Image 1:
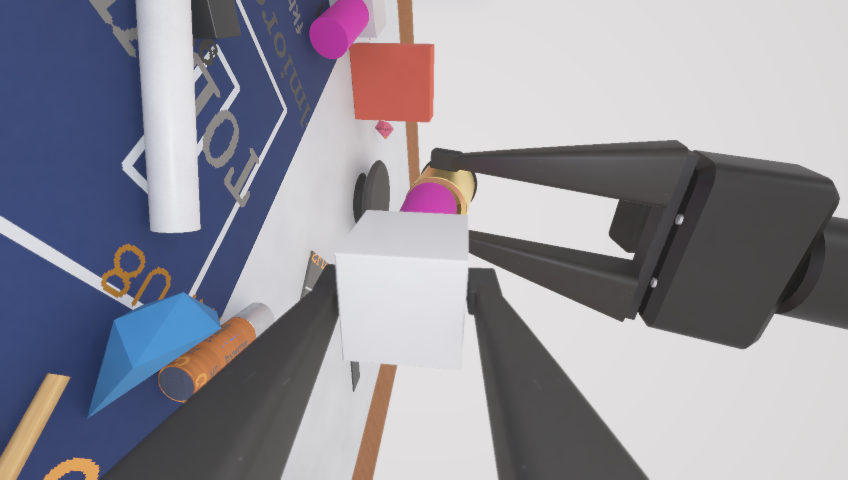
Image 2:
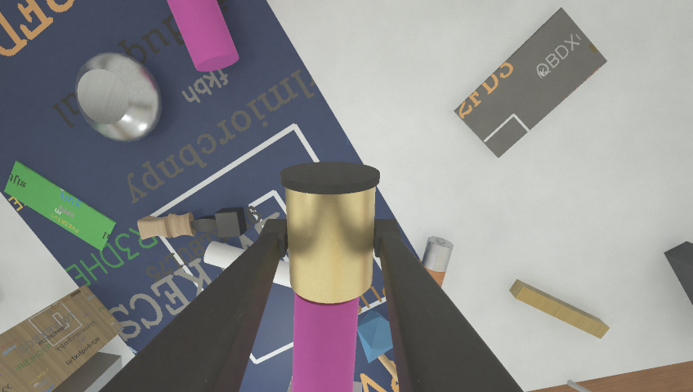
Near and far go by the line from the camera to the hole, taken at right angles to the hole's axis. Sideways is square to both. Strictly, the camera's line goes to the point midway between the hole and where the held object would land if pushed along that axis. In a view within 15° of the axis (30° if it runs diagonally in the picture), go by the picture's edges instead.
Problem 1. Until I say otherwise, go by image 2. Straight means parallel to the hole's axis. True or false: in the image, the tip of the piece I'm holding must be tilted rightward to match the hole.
False
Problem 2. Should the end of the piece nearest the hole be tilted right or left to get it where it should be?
left
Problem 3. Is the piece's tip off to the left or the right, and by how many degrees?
The right, 3°
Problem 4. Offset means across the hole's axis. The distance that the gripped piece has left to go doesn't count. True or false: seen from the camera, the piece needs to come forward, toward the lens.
True
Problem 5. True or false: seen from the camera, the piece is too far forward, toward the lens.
False
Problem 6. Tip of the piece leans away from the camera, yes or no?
Yes
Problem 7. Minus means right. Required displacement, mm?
-1.7 mm
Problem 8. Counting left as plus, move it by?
-1.7 mm
